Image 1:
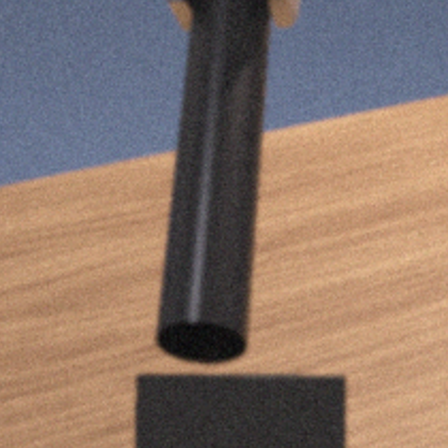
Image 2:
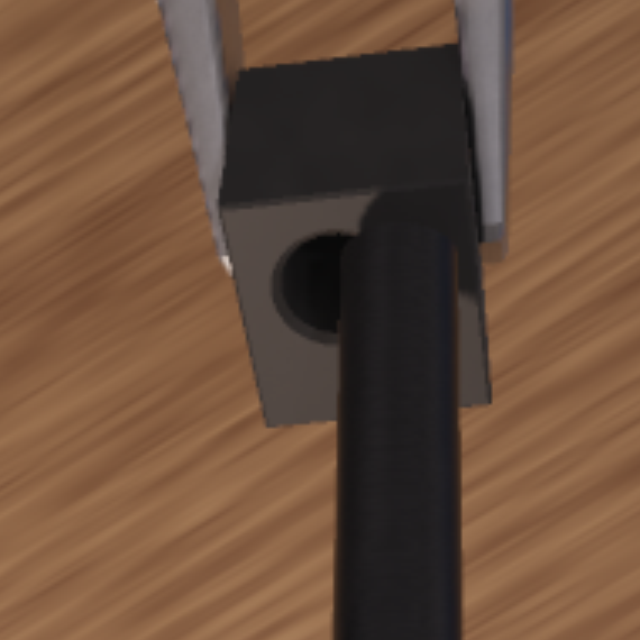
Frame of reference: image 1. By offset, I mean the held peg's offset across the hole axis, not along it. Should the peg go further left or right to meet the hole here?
right
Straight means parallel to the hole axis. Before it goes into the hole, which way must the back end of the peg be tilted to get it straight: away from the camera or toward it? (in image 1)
The back end must be tilted 22° toward the camera.
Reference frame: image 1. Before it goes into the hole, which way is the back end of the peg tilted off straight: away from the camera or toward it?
The back end is tilted 22° away from the camera.
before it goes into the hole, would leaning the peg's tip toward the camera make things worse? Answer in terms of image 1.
yes
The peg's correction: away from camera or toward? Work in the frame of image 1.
Away from the camera.
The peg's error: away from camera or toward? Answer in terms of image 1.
Toward the camera.
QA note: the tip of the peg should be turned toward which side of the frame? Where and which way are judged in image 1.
Right
